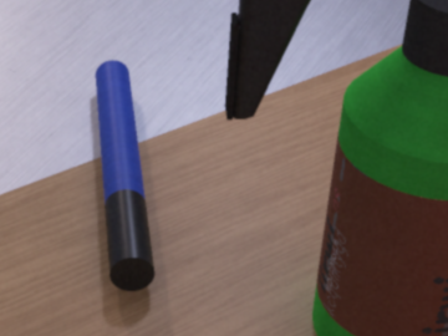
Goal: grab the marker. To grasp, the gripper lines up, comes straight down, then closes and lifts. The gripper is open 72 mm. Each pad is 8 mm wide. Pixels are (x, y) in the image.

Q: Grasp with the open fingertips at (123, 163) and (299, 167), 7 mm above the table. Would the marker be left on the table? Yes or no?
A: Yes
